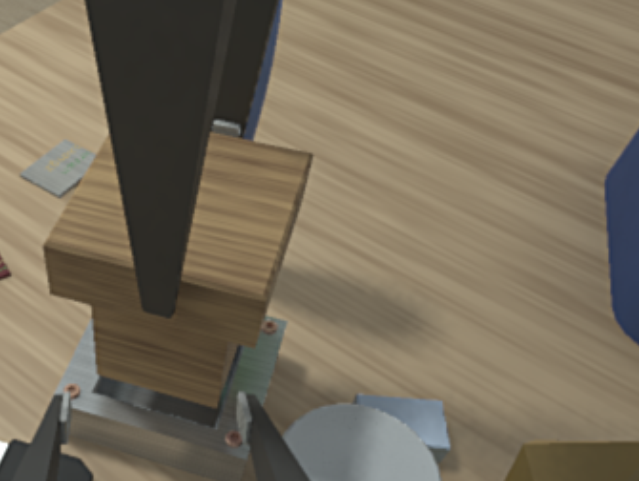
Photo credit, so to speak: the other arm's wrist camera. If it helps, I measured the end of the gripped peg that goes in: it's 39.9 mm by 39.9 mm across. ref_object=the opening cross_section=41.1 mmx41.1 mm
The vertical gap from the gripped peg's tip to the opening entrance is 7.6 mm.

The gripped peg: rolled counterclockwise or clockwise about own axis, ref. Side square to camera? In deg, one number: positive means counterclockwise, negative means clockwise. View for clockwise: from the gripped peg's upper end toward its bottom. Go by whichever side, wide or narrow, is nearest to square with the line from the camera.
-14
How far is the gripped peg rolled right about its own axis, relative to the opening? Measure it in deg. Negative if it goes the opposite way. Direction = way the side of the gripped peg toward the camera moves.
0
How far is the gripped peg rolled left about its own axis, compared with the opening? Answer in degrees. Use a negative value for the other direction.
0
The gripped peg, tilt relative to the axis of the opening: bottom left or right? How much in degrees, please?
0°
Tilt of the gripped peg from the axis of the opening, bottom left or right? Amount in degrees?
0°
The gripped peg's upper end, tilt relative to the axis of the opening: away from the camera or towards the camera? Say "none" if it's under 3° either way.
none
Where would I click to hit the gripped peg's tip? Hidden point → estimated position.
[174, 346]
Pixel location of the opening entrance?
[173, 360]
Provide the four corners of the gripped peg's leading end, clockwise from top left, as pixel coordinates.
[139, 292], [243, 319], [213, 406], [101, 374]
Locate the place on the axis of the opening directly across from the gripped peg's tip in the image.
[174, 346]
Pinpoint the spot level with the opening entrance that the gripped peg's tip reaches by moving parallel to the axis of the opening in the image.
[173, 360]
